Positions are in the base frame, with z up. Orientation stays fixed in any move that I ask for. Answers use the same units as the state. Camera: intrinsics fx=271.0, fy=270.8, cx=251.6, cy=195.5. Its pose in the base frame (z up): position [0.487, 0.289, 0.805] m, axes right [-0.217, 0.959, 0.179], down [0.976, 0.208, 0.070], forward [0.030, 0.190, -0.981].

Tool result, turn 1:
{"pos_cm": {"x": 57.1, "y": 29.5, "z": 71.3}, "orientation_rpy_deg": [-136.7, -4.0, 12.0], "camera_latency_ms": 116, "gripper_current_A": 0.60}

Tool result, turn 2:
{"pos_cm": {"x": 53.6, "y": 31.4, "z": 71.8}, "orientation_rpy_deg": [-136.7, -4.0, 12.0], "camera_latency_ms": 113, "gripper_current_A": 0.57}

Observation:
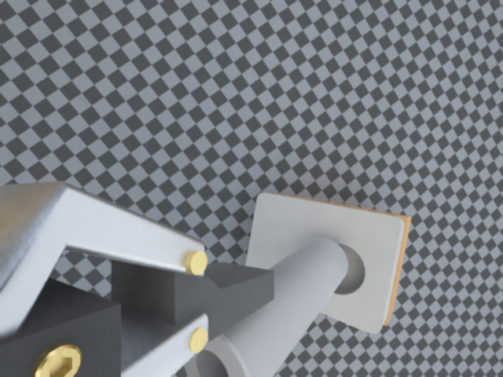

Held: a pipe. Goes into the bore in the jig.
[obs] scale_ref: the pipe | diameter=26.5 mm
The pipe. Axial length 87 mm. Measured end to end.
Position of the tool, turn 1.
{"x": 57.1, "y": 29.5, "z": 71.3}
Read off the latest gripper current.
0.57 A
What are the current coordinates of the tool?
{"x": 53.6, "y": 31.4, "z": 71.8}
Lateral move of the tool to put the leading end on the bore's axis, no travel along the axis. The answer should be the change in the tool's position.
{"x": 0.2, "y": 0.6, "z": 0.6}
